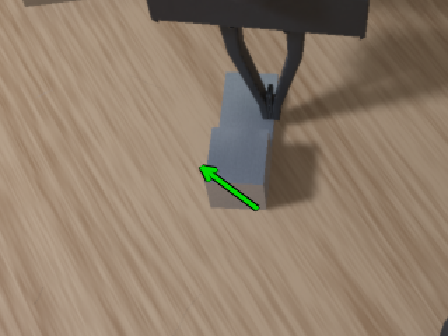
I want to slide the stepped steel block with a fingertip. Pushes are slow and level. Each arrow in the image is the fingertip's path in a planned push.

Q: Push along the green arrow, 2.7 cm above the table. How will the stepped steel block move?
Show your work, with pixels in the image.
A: The push goes from [256, 207] to [202, 168].
In the image, it goes mostly left.
The center of mass is at [242, 152]. Projected to the push's height, it's at [240, 143].
The push's line passes below the center of mass.
Pushing left, below the center of mass, turns it clockwise.
Answer: It slides, and turns clockwise by about 20° (seen from above).
